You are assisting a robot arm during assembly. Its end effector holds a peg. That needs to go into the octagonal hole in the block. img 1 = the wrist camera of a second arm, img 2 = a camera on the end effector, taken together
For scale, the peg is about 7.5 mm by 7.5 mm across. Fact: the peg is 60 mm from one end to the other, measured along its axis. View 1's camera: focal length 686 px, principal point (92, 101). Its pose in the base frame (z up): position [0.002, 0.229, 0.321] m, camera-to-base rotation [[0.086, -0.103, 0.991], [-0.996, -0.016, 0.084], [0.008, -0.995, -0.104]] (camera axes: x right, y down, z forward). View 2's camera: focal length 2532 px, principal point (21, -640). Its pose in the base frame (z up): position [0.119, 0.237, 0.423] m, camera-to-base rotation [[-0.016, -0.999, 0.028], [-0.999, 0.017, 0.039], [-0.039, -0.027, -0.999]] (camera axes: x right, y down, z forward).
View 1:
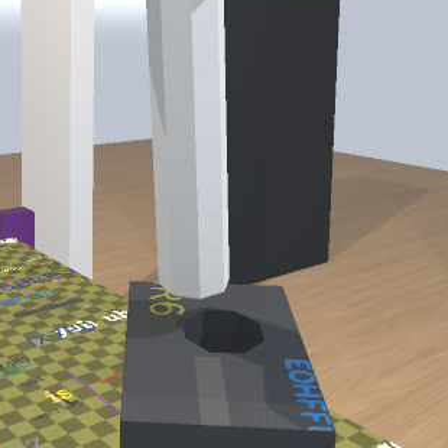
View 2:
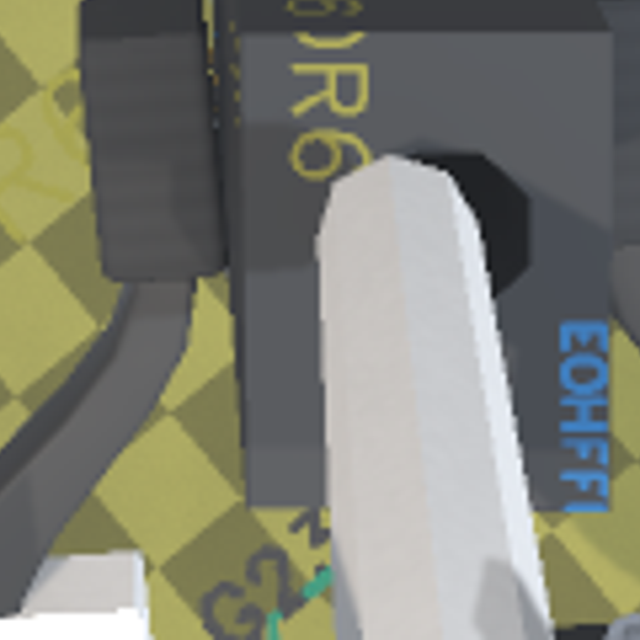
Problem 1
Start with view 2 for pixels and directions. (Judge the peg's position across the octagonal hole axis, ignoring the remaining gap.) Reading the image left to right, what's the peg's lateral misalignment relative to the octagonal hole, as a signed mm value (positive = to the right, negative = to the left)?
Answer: -2.6 mm

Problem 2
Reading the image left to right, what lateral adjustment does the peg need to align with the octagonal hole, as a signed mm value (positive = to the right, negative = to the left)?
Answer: +2.6 mm

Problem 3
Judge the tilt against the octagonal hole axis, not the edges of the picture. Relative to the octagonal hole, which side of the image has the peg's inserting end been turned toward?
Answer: Right

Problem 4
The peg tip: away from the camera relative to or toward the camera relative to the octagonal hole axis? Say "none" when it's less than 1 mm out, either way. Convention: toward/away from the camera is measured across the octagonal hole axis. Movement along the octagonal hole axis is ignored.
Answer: toward

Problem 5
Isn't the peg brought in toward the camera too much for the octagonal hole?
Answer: Yes
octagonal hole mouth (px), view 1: (222, 330)
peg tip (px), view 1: (194, 284)
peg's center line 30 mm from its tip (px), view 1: (185, 23)
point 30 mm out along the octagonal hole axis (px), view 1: (232, 68)
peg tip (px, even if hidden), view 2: (397, 227)
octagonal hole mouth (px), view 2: (449, 231)
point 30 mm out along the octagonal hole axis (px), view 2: (540, 559)
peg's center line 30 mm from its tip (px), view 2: (435, 566)
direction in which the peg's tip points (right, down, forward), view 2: [0.10, -0.10, 0.99]
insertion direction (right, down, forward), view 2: [0.04, -0.10, 0.99]
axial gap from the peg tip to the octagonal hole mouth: 4.4 mm
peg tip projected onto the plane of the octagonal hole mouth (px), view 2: (388, 190)
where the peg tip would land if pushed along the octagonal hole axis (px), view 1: (193, 318)

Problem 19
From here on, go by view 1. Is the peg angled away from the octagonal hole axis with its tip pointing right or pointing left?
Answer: right

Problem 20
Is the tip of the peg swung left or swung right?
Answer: It's swung right.
